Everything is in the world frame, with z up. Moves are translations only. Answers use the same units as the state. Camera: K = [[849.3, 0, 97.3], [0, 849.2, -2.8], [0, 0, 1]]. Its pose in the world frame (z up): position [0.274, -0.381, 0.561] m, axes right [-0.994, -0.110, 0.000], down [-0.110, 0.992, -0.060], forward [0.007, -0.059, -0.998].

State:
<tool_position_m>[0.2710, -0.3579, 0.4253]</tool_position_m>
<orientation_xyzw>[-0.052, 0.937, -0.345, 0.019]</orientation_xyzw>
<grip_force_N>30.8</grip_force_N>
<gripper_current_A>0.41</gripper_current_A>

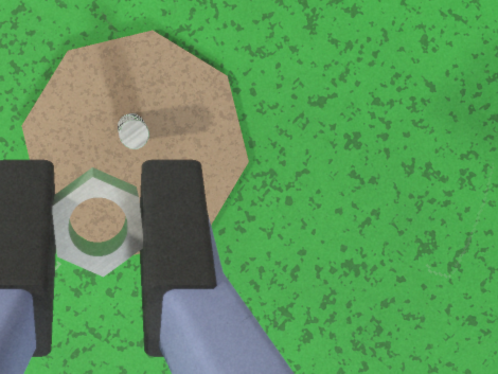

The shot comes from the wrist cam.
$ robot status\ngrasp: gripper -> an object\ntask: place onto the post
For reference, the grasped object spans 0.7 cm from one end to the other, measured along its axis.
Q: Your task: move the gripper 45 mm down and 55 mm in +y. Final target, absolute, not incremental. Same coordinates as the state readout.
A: [0.2710, -0.3029, 0.3803]

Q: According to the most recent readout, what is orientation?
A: [-0.052, 0.937, -0.345, 0.019]

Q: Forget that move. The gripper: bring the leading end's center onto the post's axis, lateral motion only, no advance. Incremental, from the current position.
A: [-0.0091, -0.0043, 0.0000]
